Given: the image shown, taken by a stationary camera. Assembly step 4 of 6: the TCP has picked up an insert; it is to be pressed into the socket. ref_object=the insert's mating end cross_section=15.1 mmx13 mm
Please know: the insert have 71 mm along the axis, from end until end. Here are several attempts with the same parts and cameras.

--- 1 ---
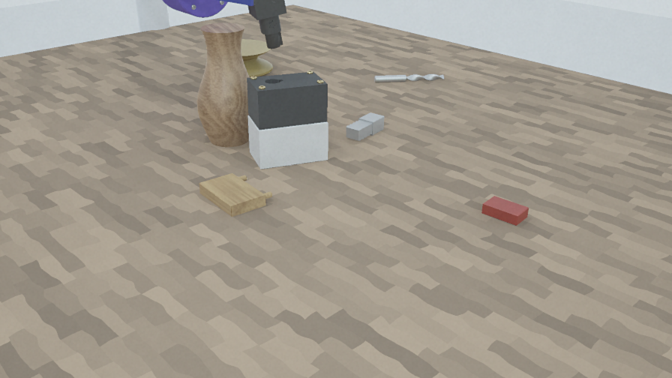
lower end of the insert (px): (274, 46)

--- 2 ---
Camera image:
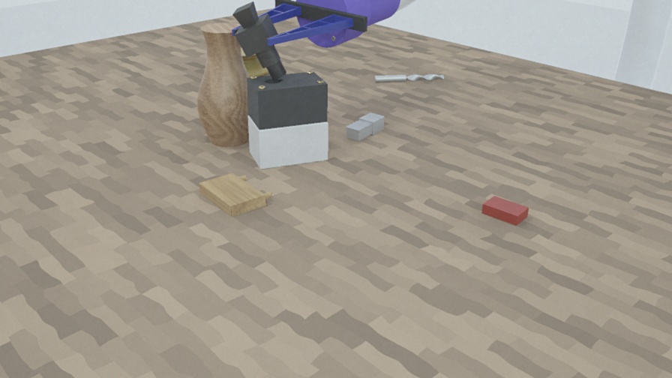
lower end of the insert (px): (278, 76)

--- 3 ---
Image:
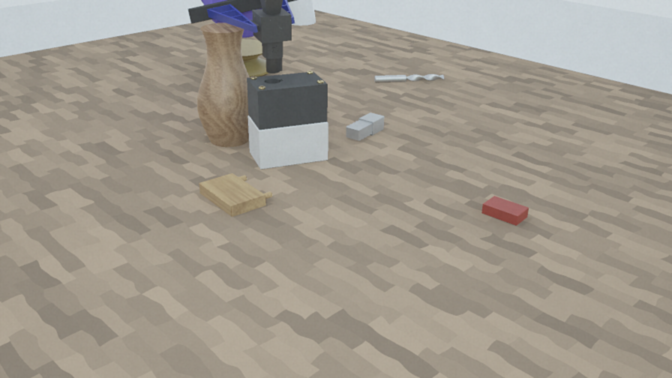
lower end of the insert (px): (273, 71)

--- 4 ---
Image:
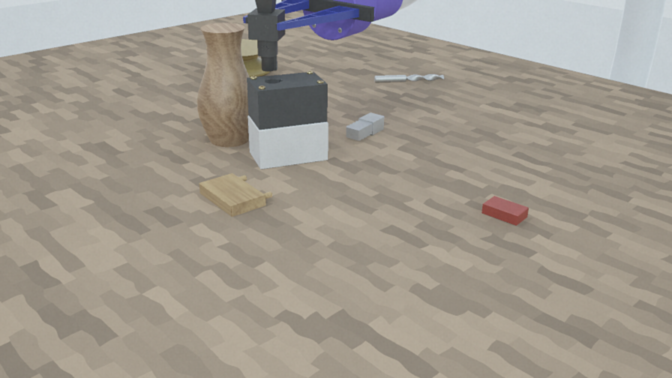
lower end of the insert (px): (268, 69)
